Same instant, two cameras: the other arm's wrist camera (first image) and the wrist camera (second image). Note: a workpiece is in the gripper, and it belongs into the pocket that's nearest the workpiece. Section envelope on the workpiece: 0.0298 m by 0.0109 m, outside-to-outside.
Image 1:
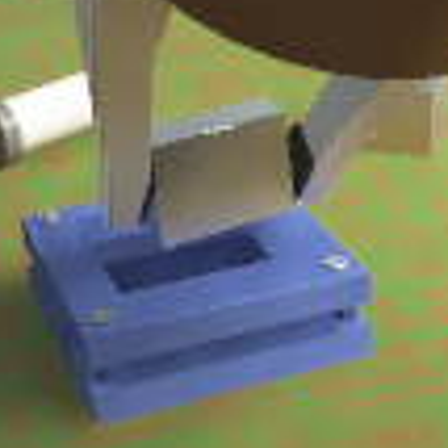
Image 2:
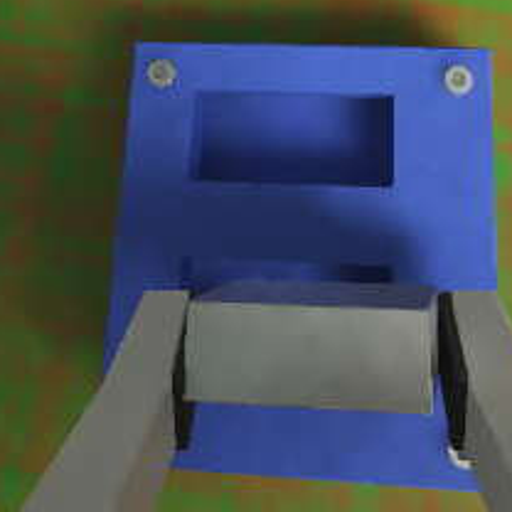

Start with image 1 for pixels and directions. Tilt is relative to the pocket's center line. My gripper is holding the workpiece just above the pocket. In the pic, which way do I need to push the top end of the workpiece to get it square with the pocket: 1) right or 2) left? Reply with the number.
1
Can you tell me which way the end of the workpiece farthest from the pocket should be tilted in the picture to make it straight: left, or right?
Right
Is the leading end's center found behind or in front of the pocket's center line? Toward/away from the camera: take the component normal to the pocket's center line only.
Behind
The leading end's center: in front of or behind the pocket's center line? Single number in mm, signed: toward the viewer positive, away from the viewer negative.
-2.6
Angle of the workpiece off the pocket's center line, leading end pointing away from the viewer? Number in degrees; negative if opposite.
1
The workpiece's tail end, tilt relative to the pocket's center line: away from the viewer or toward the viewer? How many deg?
1° toward
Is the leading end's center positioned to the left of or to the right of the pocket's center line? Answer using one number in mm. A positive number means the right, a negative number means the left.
8.1
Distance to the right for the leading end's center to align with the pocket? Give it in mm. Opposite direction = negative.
-8.1
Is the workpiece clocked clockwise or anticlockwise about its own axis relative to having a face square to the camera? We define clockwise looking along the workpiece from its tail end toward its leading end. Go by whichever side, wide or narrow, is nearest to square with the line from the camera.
Anticlockwise
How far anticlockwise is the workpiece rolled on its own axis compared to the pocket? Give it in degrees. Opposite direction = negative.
2
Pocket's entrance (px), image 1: (186, 261)
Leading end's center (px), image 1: (221, 219)
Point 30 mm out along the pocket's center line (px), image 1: (175, 130)
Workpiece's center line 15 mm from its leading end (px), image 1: (211, 155)
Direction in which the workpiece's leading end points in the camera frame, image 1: [0.05, 0.78, 0.62]
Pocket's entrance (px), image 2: (283, 312)
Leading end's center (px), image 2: (333, 322)
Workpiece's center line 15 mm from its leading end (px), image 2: (315, 343)
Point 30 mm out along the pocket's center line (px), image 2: (248, 352)
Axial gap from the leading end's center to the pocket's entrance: 7.9 mm
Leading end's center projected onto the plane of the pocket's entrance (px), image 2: (338, 314)
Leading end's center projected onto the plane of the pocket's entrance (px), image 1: (223, 252)
